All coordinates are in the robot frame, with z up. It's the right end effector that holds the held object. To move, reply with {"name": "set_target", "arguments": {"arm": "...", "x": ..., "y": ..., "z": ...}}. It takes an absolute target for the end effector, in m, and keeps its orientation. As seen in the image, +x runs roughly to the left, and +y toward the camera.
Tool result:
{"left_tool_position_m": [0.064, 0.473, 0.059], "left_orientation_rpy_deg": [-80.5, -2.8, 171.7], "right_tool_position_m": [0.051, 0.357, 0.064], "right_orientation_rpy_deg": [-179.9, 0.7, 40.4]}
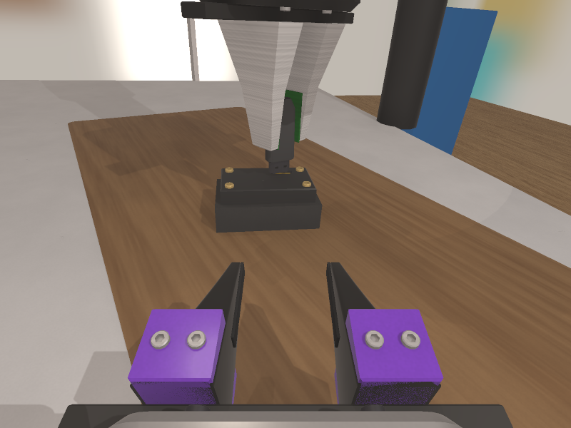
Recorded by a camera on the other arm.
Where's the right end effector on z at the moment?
0.064 m
